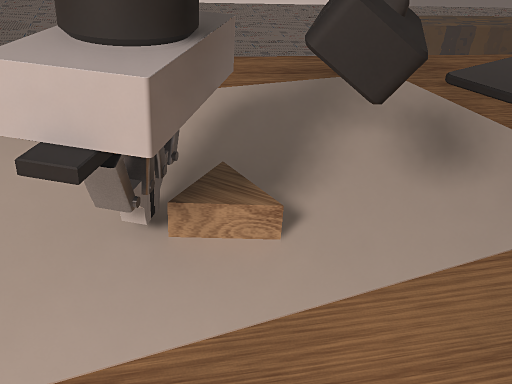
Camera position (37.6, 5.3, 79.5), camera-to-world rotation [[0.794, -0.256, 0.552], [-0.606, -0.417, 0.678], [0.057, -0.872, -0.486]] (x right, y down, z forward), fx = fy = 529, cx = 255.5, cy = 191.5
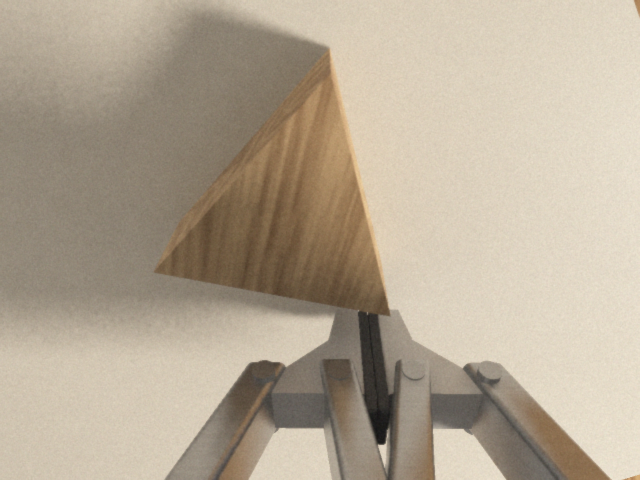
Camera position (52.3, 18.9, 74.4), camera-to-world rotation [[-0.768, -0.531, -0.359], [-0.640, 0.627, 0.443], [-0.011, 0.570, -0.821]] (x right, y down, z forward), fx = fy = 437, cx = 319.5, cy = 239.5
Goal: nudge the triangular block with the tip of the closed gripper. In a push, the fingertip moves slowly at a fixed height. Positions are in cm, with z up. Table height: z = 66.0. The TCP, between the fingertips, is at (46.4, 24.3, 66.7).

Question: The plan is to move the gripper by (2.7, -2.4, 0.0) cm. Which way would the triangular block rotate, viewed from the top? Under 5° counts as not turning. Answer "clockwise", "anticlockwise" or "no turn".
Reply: anticlockwise
